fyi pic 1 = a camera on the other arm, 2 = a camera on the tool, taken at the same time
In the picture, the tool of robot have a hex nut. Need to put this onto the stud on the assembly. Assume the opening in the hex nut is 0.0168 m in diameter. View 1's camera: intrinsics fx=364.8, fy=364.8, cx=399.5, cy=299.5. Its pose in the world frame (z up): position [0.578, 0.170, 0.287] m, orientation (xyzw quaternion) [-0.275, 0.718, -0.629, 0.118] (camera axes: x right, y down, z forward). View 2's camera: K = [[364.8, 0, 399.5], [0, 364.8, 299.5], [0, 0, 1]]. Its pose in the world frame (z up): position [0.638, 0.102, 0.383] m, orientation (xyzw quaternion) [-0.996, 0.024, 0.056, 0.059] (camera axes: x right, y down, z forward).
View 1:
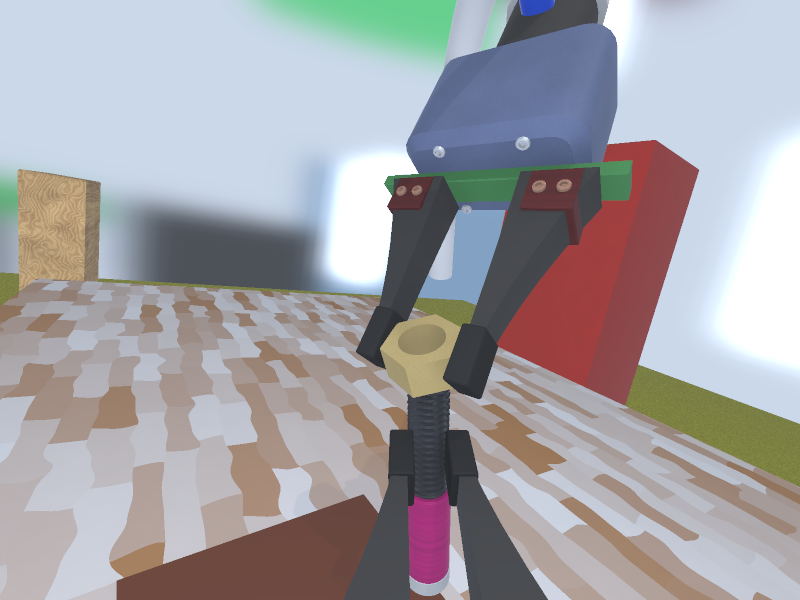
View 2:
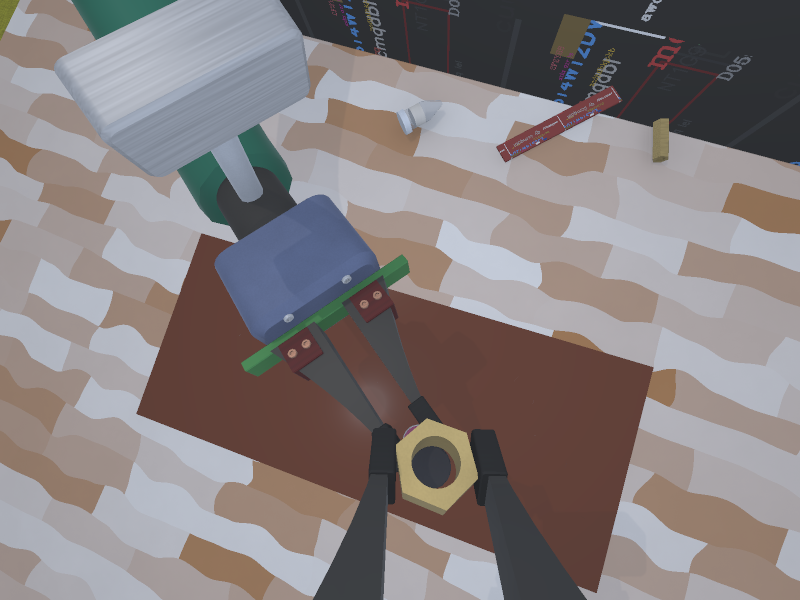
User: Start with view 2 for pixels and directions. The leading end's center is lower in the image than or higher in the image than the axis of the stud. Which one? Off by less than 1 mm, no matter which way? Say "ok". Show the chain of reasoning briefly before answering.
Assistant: Leading end at [433, 469], stud at [431, 467]
Gap along the axis ≈ 5.6 mm
Pushed straight on, it lands at [431, 467]
Its miss has a component of 0.0 px up in the image
Scale that way ≈ 2.82 px/mm
Offset = 0.0 / 2.82 = 0.0 mm
=> ok
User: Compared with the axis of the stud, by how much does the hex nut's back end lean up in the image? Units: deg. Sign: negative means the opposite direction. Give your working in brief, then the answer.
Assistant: Leading end at [433, 469]
10 mm back along its center line: [435, 463]
If it were straight, that would be at [436, 475]
The difference has a component of 11.4 px up in the image
At about 3.15 px/mm, that's 11.4 / 3.15 = 3.6 mm
Its back end leans asin(3.6 / 10) = 21° that way, so its leading end points down in the image
=> 21
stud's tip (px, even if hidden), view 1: [428, 382]
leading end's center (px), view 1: [428, 368]
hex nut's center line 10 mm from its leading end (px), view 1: [423, 346]
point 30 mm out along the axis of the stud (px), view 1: [429, 302]
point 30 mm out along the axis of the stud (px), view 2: [440, 485]
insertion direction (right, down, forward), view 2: [-0.01, 0.26, 0.97]
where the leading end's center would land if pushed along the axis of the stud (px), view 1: [428, 382]
